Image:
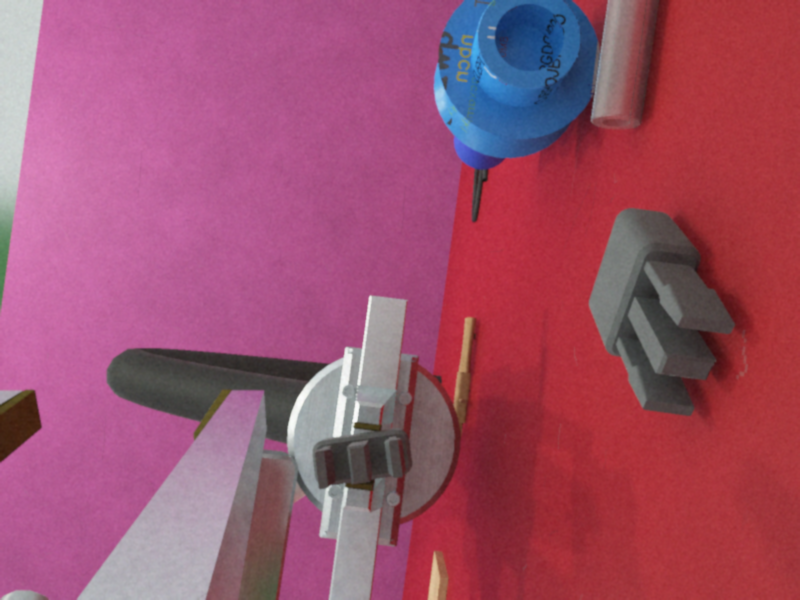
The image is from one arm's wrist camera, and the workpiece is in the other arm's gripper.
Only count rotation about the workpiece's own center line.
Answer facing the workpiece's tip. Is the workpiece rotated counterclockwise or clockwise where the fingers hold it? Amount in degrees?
15.1° counterclockwise
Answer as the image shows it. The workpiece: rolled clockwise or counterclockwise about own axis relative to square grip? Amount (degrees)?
15.1° counterclockwise
